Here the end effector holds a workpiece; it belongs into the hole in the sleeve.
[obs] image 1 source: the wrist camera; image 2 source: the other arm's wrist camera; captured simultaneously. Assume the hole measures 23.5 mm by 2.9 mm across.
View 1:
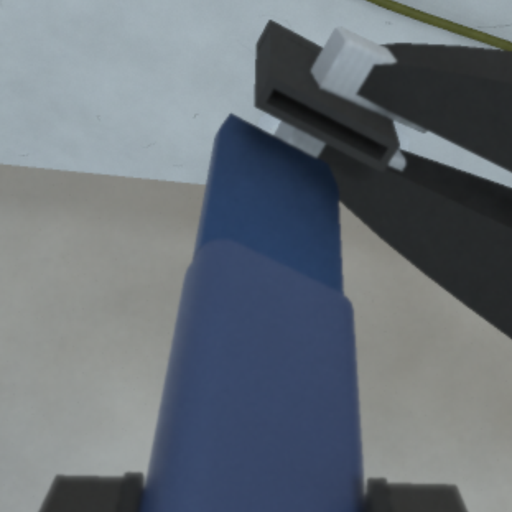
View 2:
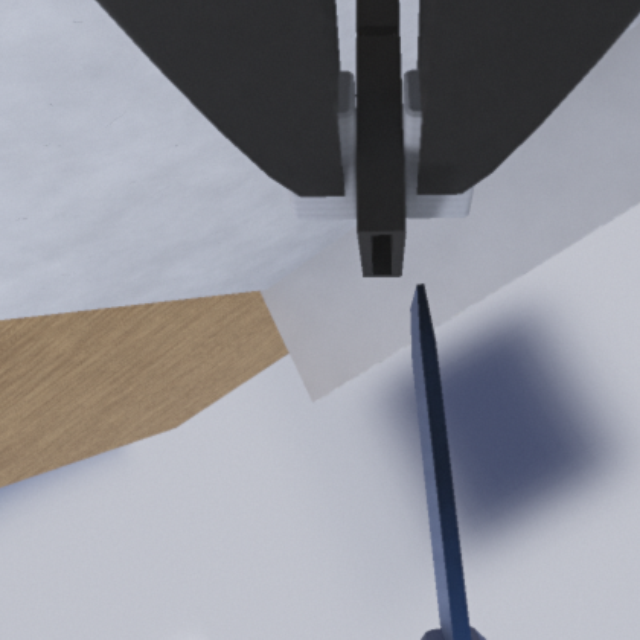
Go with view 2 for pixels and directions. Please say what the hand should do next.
Tilt the workpiece's back end 4° left, pivoting on its tip. Shift the workpiece 4.9 mm left and 7.4 mm towards the camera. Then push it straight in.
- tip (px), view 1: (278, 141)
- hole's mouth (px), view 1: (327, 125)
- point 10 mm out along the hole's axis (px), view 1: (331, 147)
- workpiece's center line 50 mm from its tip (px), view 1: (268, 309)
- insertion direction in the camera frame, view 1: [0.03, -0.55, 0.84]
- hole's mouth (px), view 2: (382, 257)
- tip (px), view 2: (416, 297)
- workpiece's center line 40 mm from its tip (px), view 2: (450, 601)
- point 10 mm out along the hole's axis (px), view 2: (383, 328)
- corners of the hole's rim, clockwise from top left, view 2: (370, 235), (393, 234), (391, 274), (373, 275)
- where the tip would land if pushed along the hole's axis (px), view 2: (415, 268)
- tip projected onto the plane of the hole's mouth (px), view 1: (278, 131)
